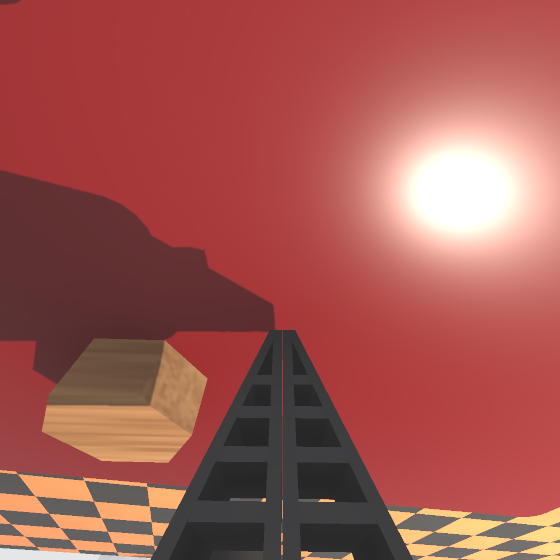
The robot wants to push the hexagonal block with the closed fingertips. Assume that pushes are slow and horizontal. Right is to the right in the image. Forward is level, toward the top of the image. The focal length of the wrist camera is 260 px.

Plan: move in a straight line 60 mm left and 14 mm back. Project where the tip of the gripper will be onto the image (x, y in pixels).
[118, 367]

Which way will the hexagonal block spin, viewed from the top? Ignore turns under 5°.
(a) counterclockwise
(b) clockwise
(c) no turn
a

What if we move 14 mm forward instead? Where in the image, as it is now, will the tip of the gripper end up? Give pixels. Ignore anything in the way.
[282, 311]
